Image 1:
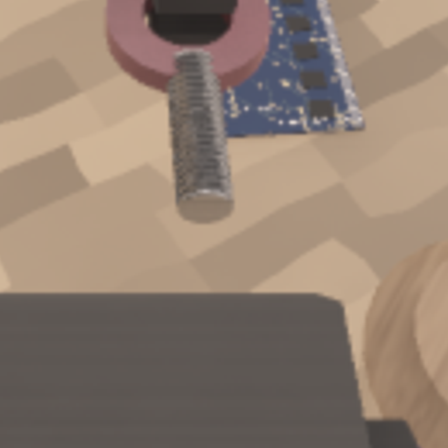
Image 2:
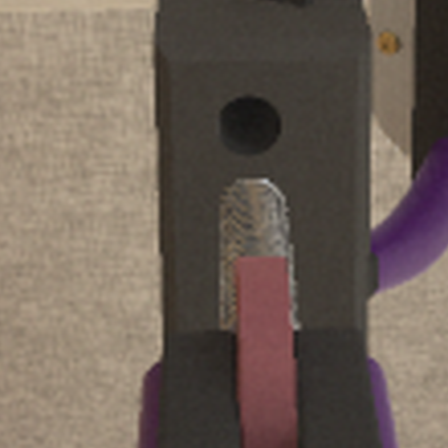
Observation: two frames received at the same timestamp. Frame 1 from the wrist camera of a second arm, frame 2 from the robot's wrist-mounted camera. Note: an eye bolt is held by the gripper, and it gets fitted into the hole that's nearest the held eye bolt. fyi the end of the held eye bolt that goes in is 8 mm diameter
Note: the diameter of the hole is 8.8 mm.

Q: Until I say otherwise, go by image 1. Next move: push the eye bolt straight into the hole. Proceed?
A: Yes. It's lined up and straight, so slide it straight in.
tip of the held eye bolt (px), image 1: (205, 209)
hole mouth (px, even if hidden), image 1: (219, 350)
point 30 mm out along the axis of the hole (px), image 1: (198, 145)
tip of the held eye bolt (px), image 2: (252, 206)
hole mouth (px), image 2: (248, 126)
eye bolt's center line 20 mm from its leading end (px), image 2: (258, 312)
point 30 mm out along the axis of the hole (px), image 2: (255, 258)
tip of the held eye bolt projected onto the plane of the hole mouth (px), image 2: (248, 125)
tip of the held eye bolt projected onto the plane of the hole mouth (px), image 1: (220, 351)
